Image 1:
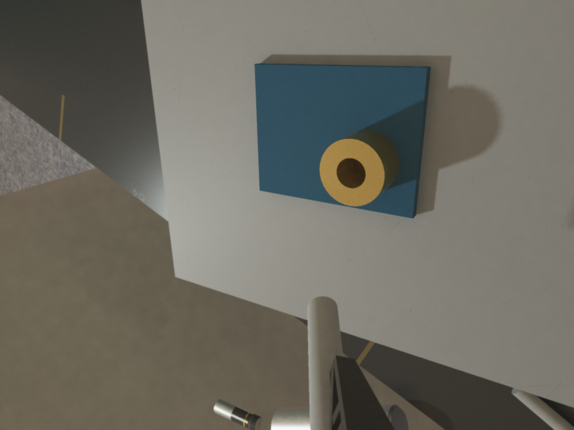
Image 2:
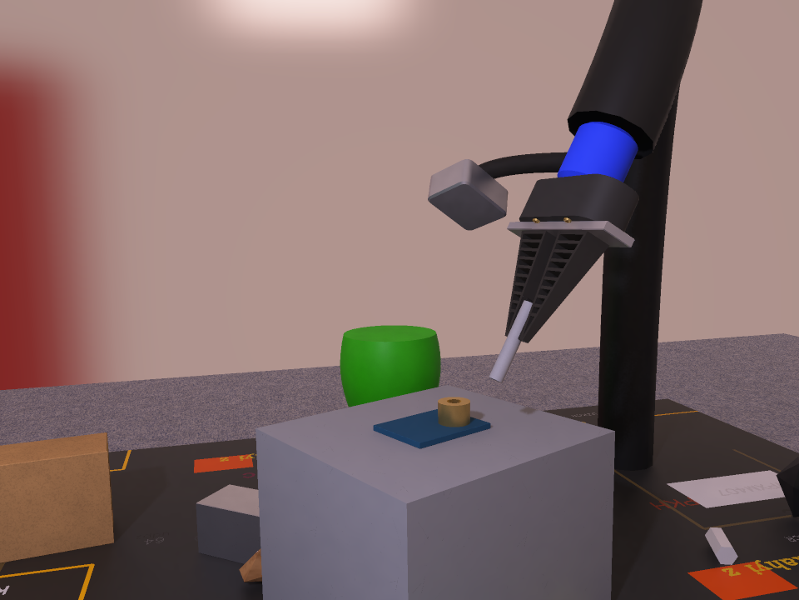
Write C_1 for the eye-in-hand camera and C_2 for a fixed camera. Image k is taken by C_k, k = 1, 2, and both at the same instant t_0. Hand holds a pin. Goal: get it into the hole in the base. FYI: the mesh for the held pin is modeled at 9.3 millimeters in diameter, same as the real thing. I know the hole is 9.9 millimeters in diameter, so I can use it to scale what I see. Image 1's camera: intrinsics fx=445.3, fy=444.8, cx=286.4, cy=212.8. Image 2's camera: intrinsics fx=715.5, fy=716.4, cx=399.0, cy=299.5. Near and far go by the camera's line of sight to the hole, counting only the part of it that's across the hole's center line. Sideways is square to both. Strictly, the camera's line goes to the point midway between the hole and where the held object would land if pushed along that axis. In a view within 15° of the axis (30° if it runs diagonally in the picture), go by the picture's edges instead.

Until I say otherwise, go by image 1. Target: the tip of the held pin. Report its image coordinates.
(322, 308)
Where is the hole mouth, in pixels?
(350, 173)
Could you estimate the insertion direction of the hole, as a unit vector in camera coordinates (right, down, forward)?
[0.51, -0.33, 0.80]
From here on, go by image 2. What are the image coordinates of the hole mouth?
(454, 401)
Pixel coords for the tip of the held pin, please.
(495, 380)
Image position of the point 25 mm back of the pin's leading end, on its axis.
(511, 344)
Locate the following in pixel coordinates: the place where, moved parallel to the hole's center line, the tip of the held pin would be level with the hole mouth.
(495, 412)
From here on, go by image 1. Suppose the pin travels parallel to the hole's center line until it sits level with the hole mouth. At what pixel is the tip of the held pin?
(349, 277)
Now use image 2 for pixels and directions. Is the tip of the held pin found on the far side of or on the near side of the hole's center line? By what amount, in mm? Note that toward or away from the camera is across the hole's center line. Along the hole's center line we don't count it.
26 mm to the near side
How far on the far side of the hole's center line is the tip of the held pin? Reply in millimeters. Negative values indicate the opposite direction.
-26
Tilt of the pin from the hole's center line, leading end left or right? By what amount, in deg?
25 degrees left
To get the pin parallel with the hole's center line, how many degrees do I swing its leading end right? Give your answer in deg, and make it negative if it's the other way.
25
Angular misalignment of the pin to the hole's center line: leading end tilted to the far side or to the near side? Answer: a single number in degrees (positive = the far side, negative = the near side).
-16
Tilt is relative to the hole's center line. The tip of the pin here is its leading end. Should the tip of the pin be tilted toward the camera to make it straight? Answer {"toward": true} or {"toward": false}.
{"toward": false}
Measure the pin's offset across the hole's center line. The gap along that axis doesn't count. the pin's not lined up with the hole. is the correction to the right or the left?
to the left
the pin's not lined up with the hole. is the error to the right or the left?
to the right
